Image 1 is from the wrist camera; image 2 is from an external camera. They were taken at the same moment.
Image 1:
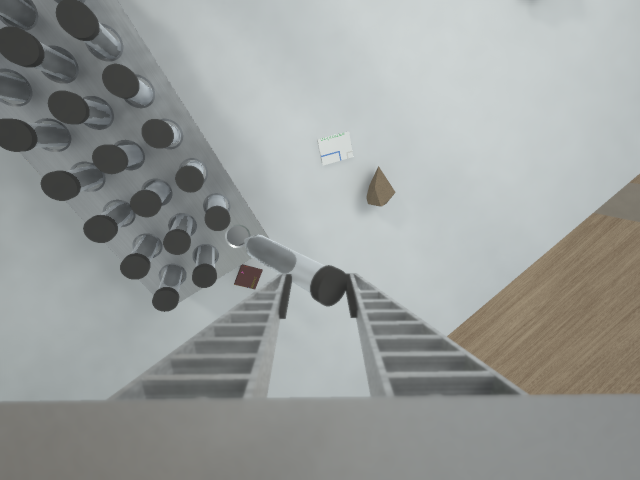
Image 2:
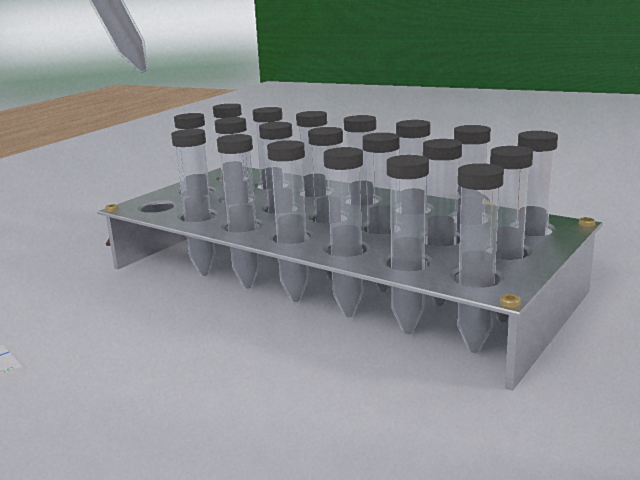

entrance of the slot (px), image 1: [237, 236]
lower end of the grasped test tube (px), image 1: [246, 240]
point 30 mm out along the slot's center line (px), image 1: [240, 248]
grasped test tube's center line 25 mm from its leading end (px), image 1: [269, 252]
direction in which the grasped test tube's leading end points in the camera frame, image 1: [-0.64, -0.25, 0.72]
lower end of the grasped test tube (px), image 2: [144, 71]
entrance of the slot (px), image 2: [157, 206]
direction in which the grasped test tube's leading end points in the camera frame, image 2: [0.37, 0.80, 0.48]
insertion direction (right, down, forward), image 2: [0.05, 0.93, 0.36]
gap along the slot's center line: 71.4 mm
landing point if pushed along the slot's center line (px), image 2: [164, 217]
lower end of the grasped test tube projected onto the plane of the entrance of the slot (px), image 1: [237, 212]
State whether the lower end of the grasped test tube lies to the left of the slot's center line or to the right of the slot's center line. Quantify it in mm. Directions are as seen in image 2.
2.7 mm right
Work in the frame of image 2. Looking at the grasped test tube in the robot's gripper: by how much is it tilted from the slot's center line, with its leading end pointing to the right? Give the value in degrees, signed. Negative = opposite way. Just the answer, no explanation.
21
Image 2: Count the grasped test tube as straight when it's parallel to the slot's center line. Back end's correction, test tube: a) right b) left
a
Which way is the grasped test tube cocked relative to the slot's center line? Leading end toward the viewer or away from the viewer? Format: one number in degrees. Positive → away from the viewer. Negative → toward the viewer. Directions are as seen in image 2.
5
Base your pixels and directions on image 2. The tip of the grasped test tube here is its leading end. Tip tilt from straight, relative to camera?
5° away from the camera.
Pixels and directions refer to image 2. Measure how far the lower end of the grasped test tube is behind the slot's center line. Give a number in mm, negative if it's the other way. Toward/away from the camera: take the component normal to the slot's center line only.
-19.5
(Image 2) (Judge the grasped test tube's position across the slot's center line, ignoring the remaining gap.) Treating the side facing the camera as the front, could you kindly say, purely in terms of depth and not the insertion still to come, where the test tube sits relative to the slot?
In front of it
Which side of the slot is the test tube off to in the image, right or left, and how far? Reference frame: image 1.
Right, 5.0 mm
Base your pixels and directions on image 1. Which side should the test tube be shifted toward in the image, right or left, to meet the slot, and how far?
Left, 5.0 mm
